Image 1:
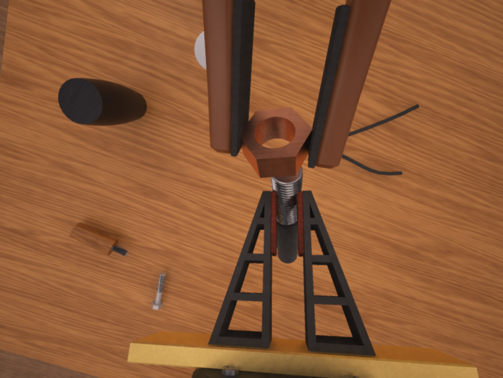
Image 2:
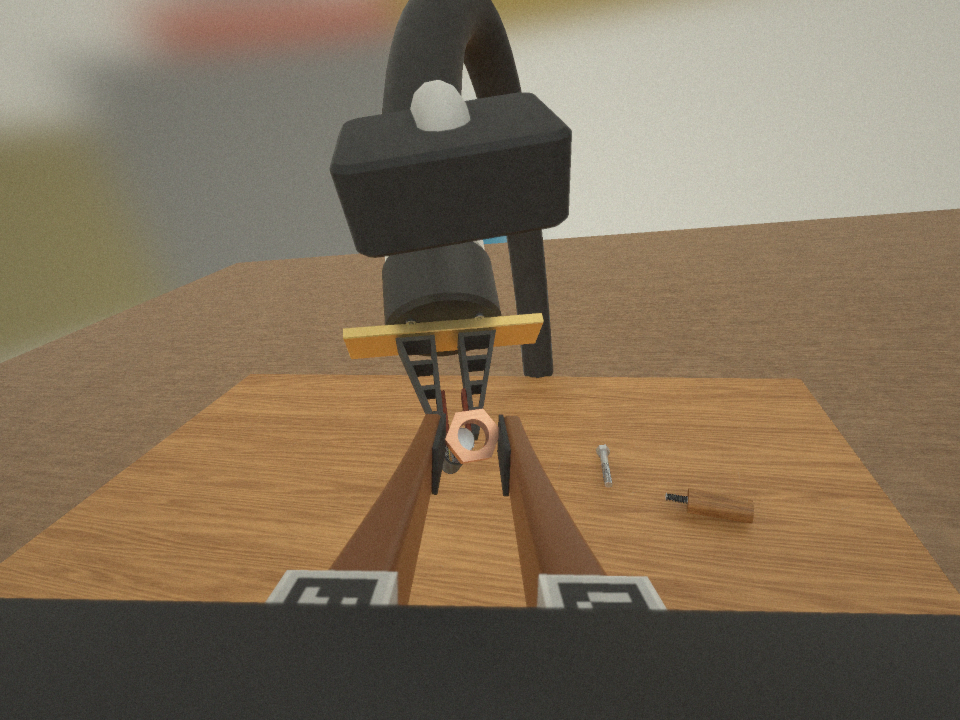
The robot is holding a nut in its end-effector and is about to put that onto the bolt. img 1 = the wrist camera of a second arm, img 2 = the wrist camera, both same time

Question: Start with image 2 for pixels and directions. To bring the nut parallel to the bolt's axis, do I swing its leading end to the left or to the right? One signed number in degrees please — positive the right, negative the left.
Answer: 1

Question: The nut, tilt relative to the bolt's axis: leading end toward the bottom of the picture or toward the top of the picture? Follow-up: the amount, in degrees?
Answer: up, 1°
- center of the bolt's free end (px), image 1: (286, 169)
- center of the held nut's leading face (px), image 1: (276, 152)
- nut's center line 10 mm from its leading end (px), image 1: (274, 132)
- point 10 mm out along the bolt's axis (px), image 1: (286, 153)
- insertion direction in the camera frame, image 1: [0.12, 0.49, 0.86]
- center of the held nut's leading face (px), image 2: (470, 438)
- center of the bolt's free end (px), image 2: (461, 441)
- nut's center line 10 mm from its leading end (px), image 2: (473, 434)
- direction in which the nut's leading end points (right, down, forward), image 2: [-0.13, 0.30, 0.94]
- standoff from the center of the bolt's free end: 10 mm
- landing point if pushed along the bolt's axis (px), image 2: (468, 441)
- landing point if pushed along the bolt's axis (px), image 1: (277, 168)
